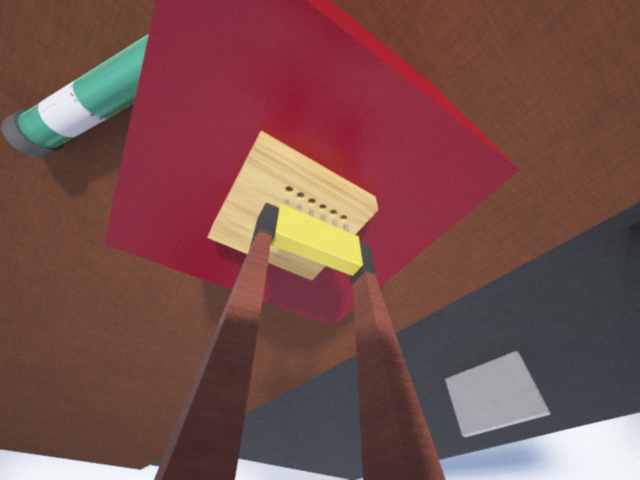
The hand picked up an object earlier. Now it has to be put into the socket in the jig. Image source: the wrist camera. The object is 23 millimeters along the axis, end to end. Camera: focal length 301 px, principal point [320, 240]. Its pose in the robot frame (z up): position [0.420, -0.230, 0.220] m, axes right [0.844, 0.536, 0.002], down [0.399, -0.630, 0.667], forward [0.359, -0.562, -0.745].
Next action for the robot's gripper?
Roll the object 4.1° clockwise, as seen from its rear end. Then push it straight in.
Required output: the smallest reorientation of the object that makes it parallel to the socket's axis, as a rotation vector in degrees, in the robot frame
[0, 0, 0]
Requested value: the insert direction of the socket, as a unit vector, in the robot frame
[0.00, 0.00, -1.00]
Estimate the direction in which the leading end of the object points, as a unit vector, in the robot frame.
[0.00, 0.00, -1.00]
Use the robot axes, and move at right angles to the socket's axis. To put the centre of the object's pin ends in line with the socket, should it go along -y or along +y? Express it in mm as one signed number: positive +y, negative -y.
0
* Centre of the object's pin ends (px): [317, 213]
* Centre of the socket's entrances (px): [317, 204]
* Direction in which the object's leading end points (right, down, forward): [0.00, -0.66, 0.75]
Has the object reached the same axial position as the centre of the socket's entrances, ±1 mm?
No
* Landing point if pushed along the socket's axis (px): [317, 204]
